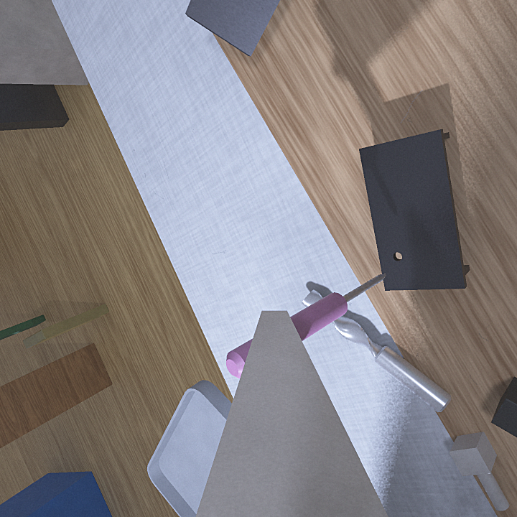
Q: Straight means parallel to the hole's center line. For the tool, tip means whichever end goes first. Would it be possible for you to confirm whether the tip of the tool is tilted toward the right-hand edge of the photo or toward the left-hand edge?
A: It is tilted toward the right-hand edge.

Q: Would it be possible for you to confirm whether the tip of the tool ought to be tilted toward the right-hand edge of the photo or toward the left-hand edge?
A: It ought to be tilted toward the left-hand edge.

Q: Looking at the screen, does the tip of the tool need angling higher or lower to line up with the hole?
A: Lower

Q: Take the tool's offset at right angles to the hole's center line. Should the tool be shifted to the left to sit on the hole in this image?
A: Yes
